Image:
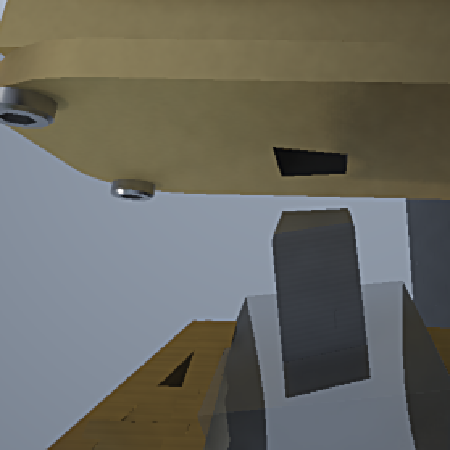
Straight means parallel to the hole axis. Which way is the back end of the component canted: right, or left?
It's canted right.
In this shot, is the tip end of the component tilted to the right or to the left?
It's tilted to the left.
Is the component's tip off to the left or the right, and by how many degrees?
The left, 8°
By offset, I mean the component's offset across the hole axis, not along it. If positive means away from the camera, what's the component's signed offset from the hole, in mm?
-9.3 mm
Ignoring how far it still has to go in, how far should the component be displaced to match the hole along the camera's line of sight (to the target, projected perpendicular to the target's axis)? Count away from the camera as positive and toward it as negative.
+9.3 mm
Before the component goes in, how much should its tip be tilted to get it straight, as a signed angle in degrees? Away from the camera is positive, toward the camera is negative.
+20°
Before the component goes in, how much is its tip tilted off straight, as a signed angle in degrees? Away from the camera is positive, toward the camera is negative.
-20°
